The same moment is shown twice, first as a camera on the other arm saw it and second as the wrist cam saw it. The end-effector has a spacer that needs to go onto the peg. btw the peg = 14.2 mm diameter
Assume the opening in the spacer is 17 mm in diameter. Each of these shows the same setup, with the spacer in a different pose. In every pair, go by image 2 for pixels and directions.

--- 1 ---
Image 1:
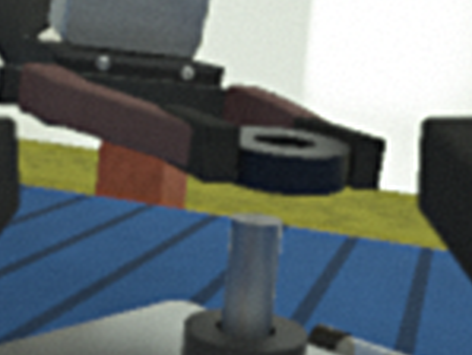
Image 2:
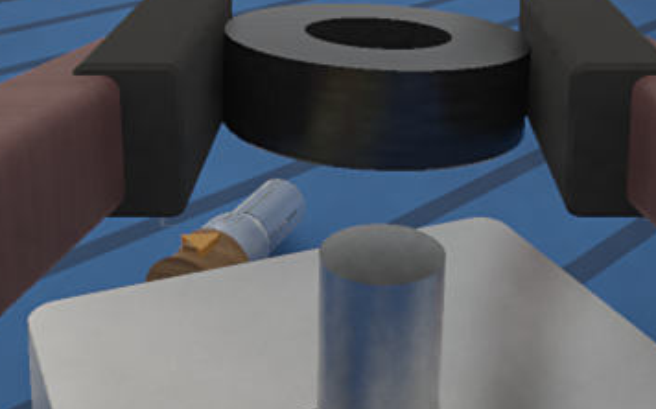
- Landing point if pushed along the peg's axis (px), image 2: [370, 221]

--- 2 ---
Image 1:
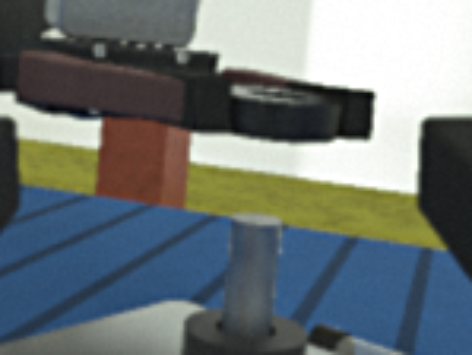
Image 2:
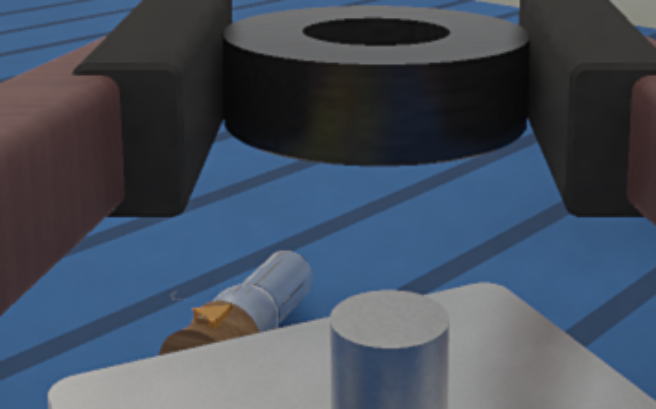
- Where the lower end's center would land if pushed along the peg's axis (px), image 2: [375, 314]

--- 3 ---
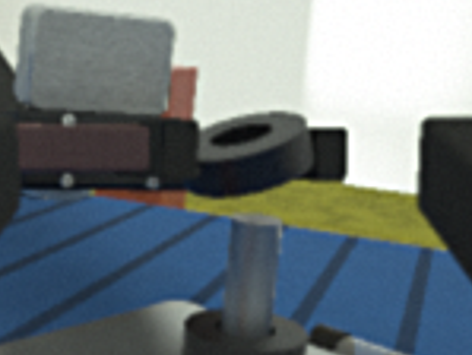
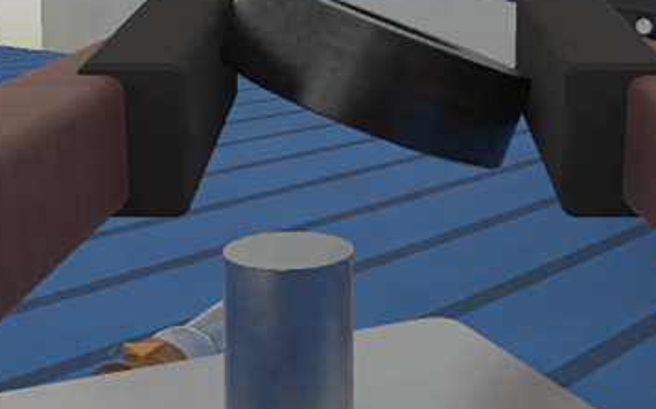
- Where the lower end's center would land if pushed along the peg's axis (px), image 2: [358, 232]
